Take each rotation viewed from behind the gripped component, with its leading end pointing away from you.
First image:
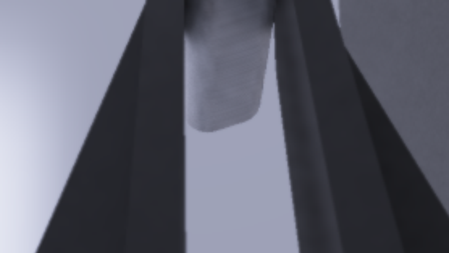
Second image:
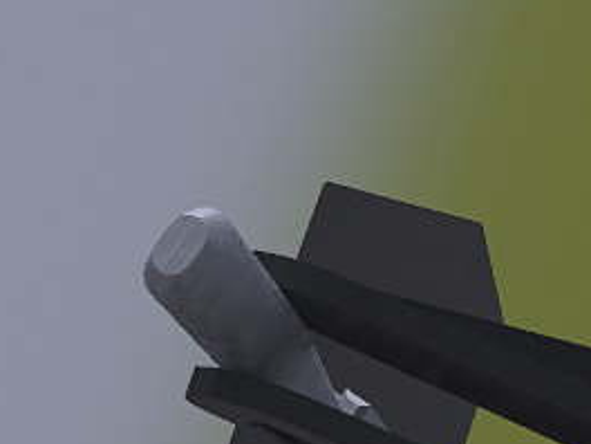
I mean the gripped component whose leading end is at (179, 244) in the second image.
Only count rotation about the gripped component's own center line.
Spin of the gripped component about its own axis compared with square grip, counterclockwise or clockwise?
Counterclockwise
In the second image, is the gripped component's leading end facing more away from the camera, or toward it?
Toward
